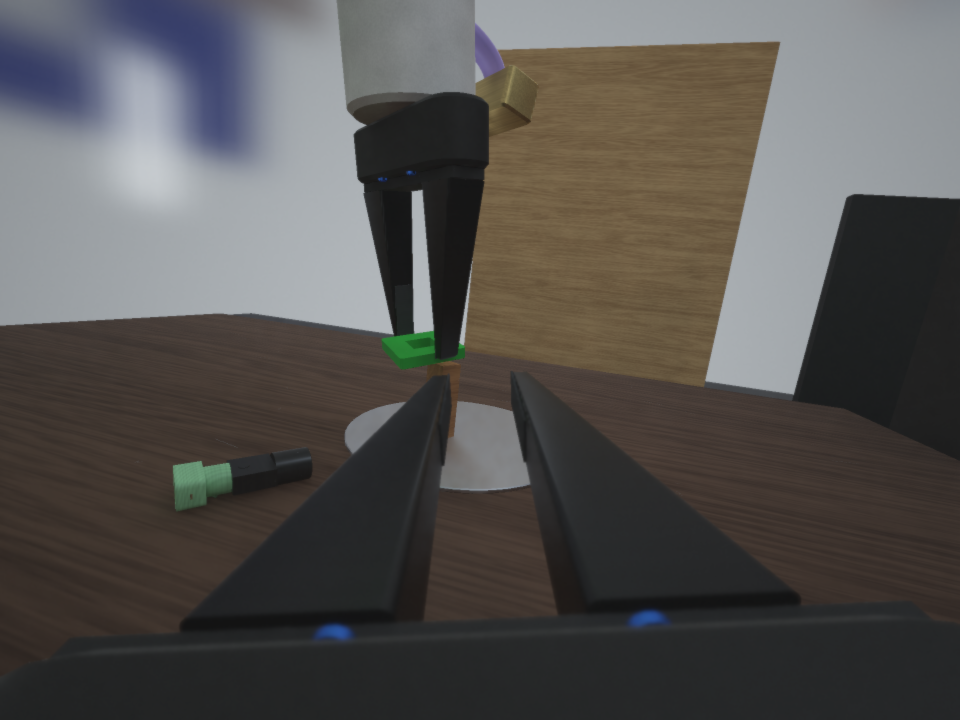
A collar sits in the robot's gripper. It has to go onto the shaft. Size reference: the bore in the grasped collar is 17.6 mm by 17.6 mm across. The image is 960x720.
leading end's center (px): (422, 353)
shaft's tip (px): (444, 362)
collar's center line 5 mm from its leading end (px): (422, 346)
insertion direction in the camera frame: [-0.11, 0.98, 0.19]
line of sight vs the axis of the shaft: 78°
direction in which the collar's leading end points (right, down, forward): [0.00, 0.93, 0.37]
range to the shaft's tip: 28.6 cm
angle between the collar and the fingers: 4°
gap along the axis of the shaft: 8.4 mm
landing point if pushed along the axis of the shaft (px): (421, 365)
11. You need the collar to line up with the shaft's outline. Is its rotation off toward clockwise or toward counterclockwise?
It's off toward clockwise.
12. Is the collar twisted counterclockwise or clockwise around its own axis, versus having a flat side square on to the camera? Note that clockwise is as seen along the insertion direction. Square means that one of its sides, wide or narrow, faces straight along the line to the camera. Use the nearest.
counterclockwise
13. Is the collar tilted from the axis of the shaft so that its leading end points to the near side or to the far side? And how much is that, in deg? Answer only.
10° to the far side
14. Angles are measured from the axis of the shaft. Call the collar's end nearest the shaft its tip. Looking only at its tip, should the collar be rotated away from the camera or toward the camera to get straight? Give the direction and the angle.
Toward the camera, 10°
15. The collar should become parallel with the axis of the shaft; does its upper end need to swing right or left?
right
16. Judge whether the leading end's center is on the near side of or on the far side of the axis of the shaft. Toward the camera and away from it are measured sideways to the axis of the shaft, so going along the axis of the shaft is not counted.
near side
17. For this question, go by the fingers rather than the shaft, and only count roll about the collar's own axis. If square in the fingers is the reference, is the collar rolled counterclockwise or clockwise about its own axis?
clockwise
